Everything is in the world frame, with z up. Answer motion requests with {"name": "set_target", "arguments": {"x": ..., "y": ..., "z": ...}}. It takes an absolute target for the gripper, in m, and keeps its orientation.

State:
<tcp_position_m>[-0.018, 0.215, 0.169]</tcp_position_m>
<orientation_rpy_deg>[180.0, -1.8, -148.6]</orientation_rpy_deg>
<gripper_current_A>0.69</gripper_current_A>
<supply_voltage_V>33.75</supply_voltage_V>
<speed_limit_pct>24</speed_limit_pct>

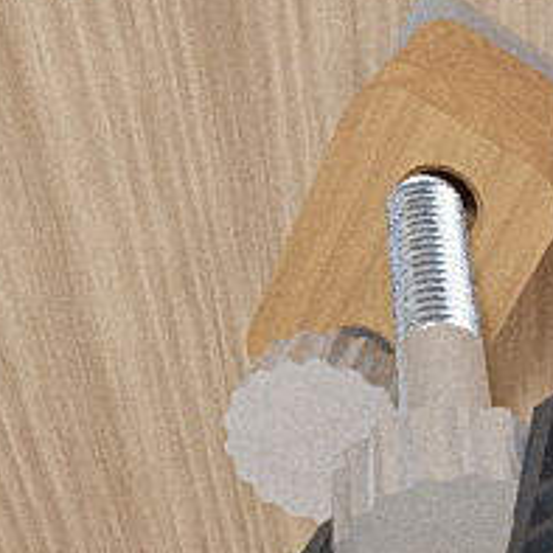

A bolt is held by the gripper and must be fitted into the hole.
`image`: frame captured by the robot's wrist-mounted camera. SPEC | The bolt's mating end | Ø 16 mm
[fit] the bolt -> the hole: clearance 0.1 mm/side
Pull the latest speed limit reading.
24%

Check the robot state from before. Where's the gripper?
[-0.018, 0.215, 0.169]

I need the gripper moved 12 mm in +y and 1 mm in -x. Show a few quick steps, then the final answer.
Now at [-0.018, 0.215, 0.169]
Move by [-0.001, 0.012, 0.000]
x: -0.018 - 0.001 = -0.019
y: 0.215 + 0.012 = 0.227
z: 0.169 + 0.000 = 0.169
Answer: {"name": "set_target", "arguments": {"x": -0.019, "y": 0.227, "z": 0.169}}
